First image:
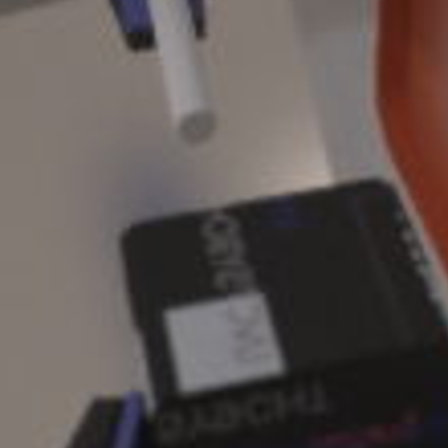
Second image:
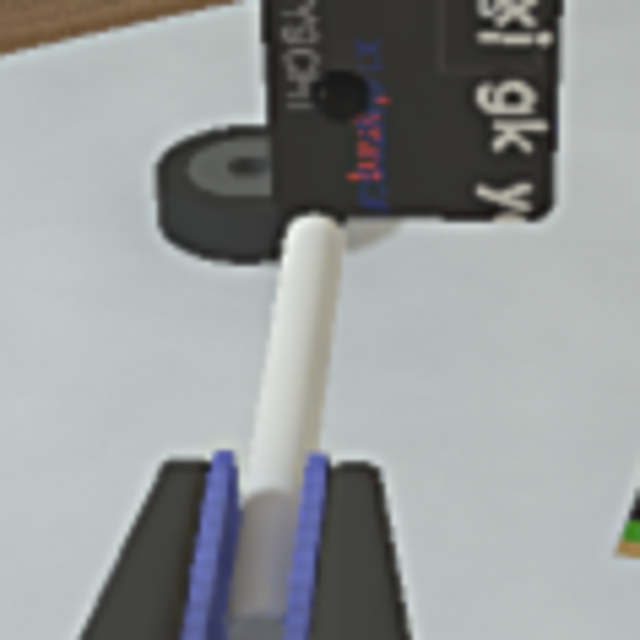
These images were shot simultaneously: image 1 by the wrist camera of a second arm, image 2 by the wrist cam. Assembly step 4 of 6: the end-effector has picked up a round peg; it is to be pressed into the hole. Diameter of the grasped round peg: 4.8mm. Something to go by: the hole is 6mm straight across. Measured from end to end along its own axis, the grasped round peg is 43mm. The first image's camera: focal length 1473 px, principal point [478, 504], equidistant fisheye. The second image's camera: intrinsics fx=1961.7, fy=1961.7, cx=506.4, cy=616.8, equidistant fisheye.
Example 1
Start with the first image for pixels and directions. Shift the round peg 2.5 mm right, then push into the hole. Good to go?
Yes. It's already straight, so go ahead.

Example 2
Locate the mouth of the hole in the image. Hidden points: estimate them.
[257, 257]

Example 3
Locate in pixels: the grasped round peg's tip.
[196, 127]

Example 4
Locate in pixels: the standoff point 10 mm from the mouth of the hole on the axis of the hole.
[240, 200]

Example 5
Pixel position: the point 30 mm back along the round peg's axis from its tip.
[169, 6]

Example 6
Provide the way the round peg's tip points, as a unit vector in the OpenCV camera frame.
[0.27, 0.71, -0.65]

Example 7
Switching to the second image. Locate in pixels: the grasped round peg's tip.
[316, 236]

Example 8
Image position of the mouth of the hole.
[340, 96]

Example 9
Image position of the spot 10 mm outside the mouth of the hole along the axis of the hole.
[331, 155]

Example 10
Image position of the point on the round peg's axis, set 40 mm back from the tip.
[265, 597]

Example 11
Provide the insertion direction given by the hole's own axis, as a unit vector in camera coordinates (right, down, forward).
[0.01, -0.73, 0.68]

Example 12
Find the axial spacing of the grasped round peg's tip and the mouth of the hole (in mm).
25.7 mm

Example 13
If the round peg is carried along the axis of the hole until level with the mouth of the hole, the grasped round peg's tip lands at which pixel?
[341, 73]

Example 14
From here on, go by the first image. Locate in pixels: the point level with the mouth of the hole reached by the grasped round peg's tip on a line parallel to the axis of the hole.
[232, 263]
